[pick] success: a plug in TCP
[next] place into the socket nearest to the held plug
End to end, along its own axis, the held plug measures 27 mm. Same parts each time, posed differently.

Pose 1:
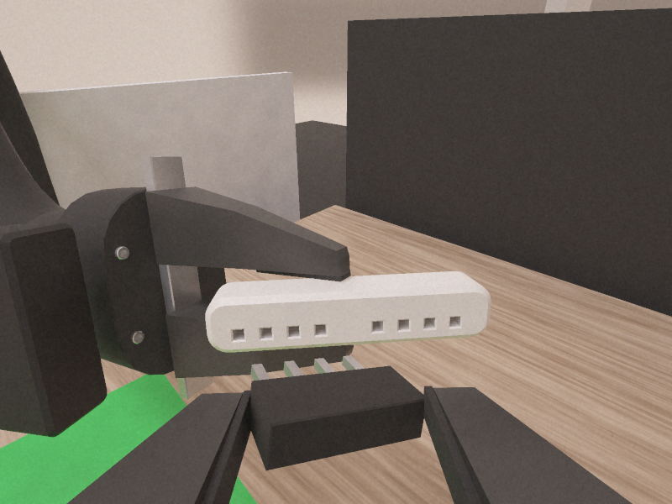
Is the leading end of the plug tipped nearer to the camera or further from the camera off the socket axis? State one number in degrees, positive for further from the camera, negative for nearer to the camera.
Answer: 2

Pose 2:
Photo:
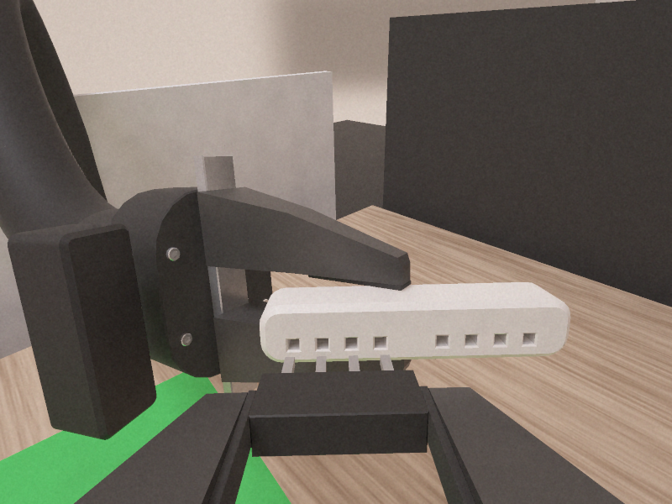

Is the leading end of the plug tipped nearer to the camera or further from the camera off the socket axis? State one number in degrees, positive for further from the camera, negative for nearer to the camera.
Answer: 0

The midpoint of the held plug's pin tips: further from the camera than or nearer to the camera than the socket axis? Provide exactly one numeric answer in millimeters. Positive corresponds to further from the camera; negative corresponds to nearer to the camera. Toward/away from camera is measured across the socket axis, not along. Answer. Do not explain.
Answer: 0

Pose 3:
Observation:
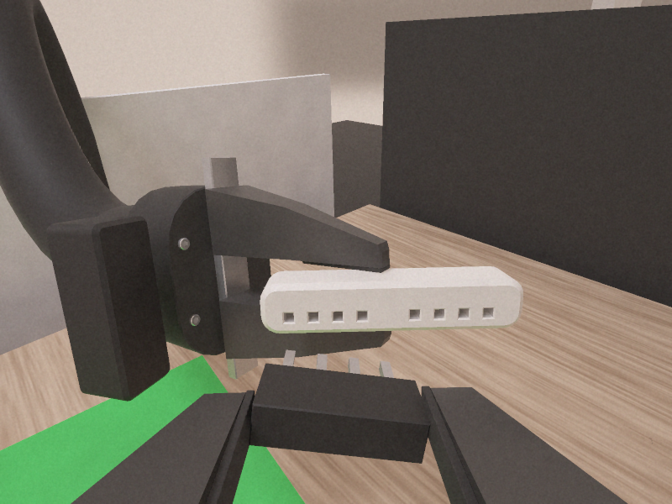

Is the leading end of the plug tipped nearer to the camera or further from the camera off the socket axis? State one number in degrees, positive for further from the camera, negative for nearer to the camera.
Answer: 0

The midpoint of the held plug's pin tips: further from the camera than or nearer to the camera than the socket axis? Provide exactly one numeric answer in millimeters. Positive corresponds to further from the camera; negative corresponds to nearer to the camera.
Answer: -1

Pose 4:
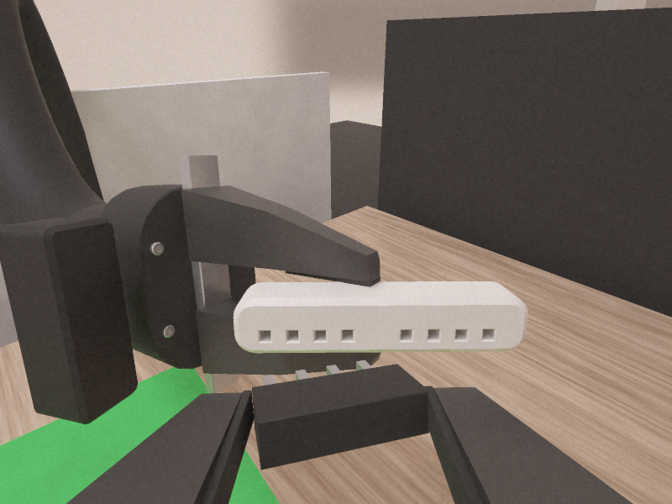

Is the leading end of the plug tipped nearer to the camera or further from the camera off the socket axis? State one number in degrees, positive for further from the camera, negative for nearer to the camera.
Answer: 11

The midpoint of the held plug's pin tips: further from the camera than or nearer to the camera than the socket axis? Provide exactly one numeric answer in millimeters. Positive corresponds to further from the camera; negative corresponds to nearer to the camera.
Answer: 2

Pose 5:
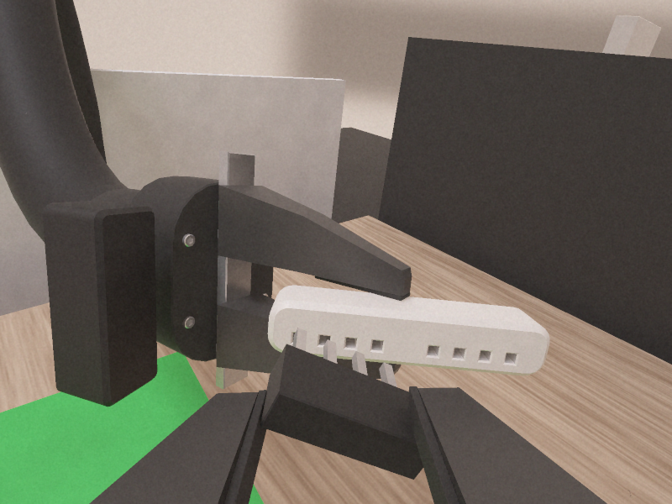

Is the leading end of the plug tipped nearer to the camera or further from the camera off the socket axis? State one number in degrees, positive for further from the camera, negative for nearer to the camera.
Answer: -9

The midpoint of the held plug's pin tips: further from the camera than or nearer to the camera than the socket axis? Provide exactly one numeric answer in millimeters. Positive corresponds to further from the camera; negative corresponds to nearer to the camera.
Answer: -6

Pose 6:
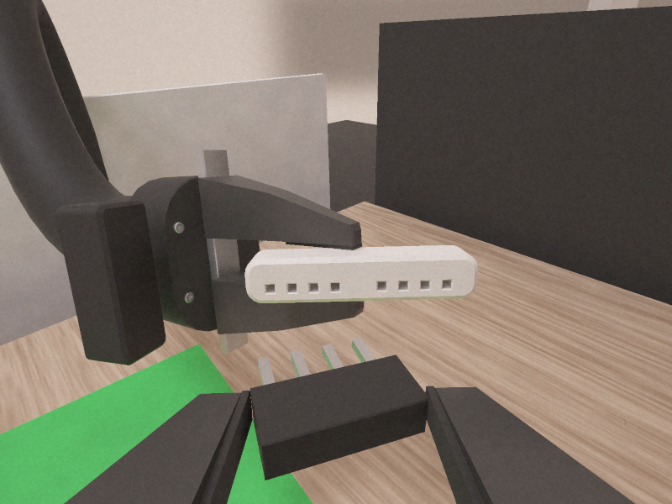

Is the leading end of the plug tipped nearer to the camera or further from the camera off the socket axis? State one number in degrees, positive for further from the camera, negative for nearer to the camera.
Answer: -6
